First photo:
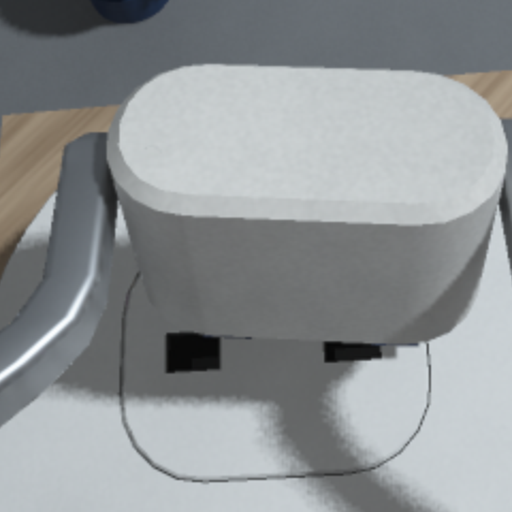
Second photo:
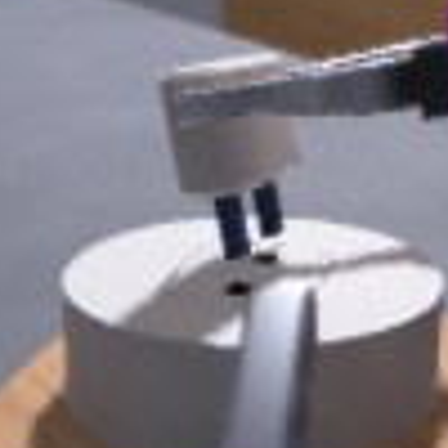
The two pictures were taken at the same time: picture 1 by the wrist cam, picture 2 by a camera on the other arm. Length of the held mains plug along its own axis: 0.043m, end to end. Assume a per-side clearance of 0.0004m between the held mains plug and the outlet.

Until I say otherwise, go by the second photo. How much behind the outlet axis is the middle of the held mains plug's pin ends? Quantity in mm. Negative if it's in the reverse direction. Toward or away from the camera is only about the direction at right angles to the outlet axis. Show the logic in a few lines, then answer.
The second photo: tip at [256, 245], outlet at [252, 272]
The first photo: tip at [311, 329], outlet at [271, 345]
Let g be the gap along the axis, d the offset away from the second photo's camera, and s the offset to the right in the second photo
s ≈ 0.8 mm
In the second photo it looks 6.3 mm out along the axis: 0.94 g + 0.34 d = 6.3
In the first photo it looks 5.6 mm across the axis (right is positive): 0.96 d - 0.27 s = 5.6
Solving: g = 4.5 mm, d = 6.1 mm
Final answer: 6.1

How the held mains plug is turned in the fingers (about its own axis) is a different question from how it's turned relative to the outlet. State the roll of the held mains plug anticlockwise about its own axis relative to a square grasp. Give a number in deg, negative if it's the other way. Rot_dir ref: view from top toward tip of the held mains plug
-5

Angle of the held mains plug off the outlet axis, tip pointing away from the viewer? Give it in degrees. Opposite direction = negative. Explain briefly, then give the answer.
If it were straight, the held mains plug would be seen about 71° from end-on
It's seen about 80° from end-on
Its top leans 80 - 71 = 9° away from the viewer, so its tip points toward the viewer
Final answer: -9

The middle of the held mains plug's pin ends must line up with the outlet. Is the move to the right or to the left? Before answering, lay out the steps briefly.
Tip at [256, 245], outlet at [252, 272]
Gap along the axis ≈ 4.5 mm
Pushed straight in, it lands at [256, 264]
Its miss has a component of 3.7 px to the right
Scale that way ≈ 4.39 px/mm
Offset = 3.7 / 4.39 = 0.8 mm
Final answer: left

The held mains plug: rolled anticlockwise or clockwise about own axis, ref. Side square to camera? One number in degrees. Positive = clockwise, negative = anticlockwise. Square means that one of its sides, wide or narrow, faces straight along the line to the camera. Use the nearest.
23

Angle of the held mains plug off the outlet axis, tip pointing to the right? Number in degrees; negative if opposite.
11

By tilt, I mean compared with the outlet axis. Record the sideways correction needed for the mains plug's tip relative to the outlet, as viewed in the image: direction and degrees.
Left, 11°
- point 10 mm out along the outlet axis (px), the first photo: [260, 329]
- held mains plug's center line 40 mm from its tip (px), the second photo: [223, 76]
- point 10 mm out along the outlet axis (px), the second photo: [253, 231]
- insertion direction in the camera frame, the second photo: [-0.08, 0.95, 0.30]
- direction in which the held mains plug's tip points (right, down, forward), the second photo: [0.15, 0.97, 0.19]
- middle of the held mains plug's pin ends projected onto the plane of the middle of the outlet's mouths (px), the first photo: [315, 337]
